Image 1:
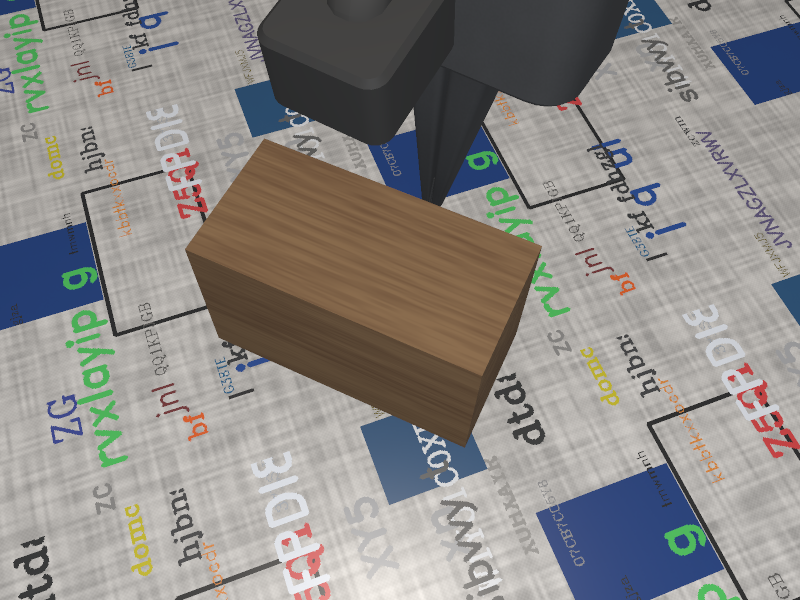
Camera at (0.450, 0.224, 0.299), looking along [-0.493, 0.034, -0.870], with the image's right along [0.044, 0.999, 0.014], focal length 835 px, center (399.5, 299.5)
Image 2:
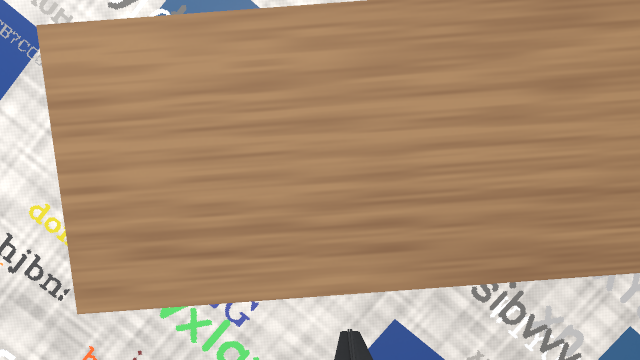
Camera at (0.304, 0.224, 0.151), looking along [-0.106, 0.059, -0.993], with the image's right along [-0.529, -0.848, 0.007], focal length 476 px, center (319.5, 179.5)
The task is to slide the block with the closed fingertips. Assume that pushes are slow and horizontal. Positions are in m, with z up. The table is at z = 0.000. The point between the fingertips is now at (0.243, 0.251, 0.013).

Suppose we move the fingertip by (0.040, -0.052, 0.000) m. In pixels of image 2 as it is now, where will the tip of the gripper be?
(431, 138)

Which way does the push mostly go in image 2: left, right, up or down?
up

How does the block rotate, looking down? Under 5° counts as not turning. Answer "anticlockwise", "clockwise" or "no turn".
anticlockwise

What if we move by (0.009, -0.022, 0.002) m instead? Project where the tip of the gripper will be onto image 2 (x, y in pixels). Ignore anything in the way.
(396, 281)
